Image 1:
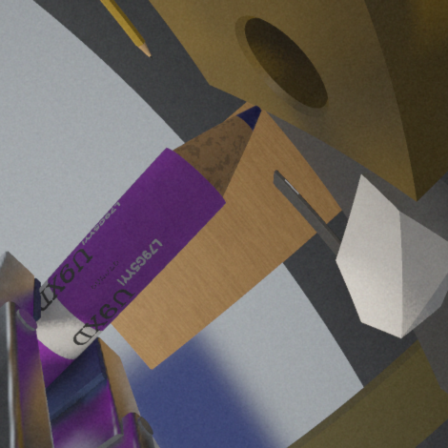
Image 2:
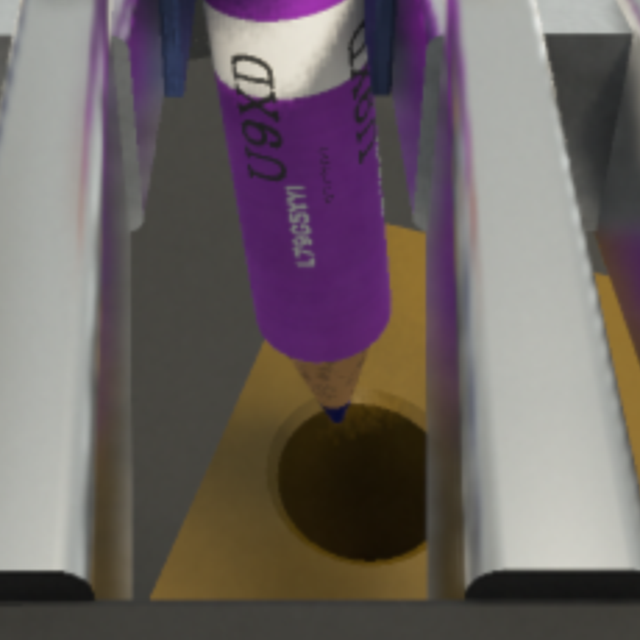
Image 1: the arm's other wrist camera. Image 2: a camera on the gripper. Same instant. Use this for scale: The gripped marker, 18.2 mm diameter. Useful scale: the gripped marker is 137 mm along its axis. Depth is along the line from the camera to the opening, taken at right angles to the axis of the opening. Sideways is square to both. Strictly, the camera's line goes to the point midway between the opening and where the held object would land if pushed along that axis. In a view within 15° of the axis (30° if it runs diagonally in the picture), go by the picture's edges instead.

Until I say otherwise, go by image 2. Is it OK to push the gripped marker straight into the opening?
No. Tilt the gripped marker's rear end 6 degrees to the right, pivoting on its leading end. Move the gripped marker 4.1 mm to the right. Then guide it straight in.
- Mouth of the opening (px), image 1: (280, 67)
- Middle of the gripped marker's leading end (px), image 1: (258, 108)
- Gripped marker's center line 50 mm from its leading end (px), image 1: (114, 263)
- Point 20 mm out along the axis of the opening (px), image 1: (220, 118)
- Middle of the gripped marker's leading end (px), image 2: (337, 417)
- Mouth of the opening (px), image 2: (363, 470)
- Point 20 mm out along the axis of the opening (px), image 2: (368, 376)
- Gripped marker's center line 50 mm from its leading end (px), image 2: (302, 141)
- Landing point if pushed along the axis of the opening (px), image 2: (335, 465)
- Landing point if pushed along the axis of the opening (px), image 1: (289, 81)
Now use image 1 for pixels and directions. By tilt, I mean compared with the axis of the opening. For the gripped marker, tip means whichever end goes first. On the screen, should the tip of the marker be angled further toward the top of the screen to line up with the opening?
No
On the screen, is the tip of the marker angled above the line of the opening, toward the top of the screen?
Yes
